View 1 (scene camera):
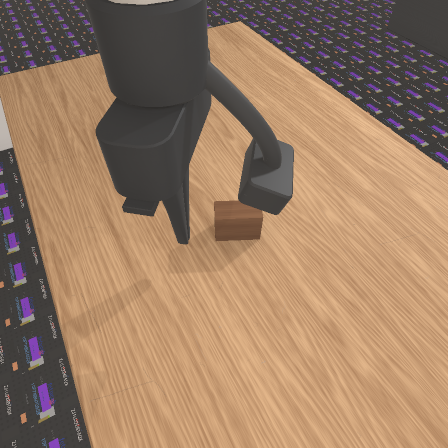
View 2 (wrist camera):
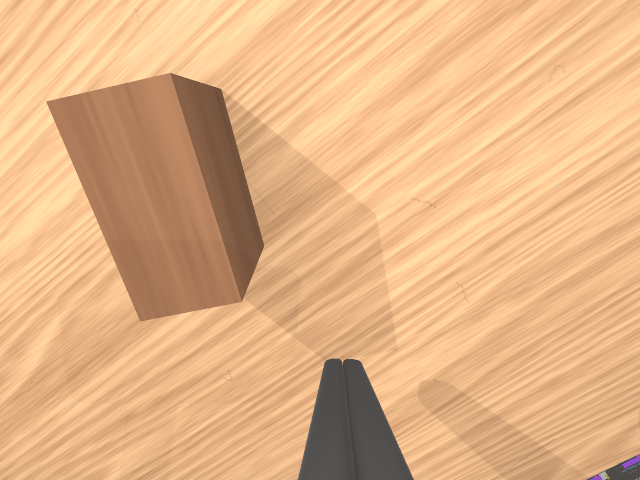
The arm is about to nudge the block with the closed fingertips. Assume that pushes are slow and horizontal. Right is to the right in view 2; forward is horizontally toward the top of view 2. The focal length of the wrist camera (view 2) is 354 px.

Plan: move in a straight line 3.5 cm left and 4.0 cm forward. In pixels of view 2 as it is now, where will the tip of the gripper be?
[205, 239]

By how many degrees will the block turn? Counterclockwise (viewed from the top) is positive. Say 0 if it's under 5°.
0
